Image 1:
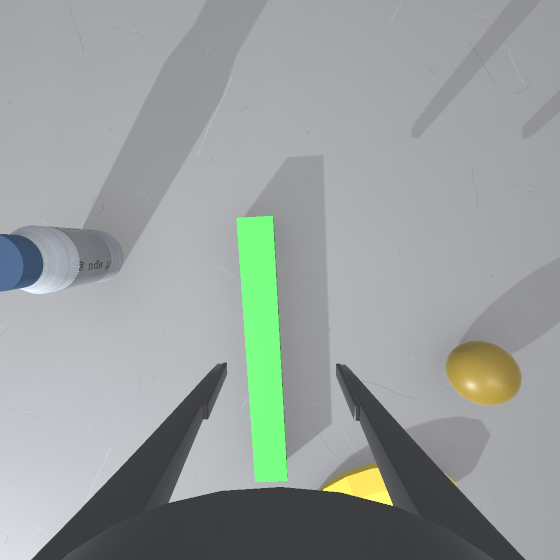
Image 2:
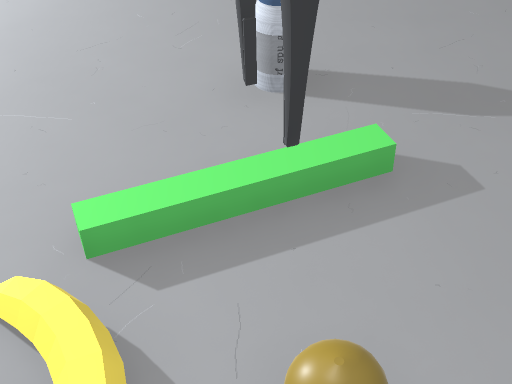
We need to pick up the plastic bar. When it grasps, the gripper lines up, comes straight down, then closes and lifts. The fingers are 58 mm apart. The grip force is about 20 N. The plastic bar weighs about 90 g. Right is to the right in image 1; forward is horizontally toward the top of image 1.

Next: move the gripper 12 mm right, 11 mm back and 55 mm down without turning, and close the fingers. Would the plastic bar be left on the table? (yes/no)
yes

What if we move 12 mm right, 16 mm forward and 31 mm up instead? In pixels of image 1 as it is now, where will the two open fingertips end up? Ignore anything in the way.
[241, 365] and [380, 366]

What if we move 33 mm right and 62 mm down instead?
[286, 332] and [364, 333]

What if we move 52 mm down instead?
[241, 336] and [322, 337]

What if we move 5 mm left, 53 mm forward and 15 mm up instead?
[206, 272] and [333, 273]

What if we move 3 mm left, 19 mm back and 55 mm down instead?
[238, 360] and [317, 361]

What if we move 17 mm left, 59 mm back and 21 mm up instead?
[187, 501] and [306, 503]

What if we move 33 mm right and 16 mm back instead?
[288, 397] and [395, 398]
